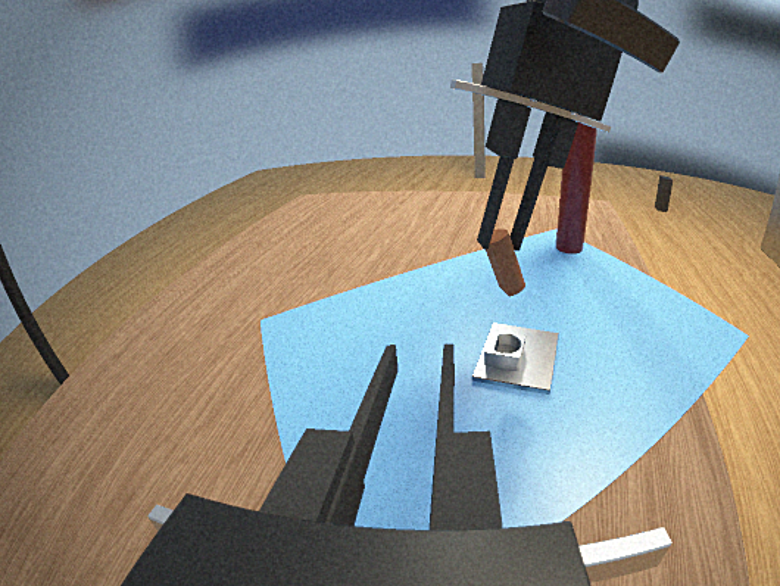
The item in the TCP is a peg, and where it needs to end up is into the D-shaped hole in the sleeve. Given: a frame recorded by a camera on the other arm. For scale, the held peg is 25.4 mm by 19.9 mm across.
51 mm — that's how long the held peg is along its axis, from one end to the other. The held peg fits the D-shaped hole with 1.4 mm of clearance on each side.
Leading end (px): [511, 288]
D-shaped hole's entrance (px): [505, 343]
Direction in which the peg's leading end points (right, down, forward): [0.36, 0.79, 0.49]
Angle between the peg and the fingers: 34°
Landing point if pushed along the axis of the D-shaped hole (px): [508, 339]
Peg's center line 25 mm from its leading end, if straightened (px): [512, 262]
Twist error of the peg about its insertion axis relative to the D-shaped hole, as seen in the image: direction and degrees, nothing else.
counterclockwise 37°
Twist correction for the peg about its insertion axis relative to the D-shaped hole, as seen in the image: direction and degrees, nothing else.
clockwise 37°
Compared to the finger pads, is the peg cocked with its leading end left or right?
Right
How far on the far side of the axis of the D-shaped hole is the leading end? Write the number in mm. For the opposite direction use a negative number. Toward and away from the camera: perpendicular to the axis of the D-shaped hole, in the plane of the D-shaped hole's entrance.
5.6
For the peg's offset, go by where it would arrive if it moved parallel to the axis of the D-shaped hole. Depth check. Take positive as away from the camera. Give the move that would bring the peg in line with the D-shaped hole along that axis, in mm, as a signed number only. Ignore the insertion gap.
-5.6
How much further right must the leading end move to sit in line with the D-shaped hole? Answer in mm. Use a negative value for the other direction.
-2.1
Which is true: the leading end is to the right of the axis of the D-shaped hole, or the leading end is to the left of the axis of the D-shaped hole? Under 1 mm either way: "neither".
Right
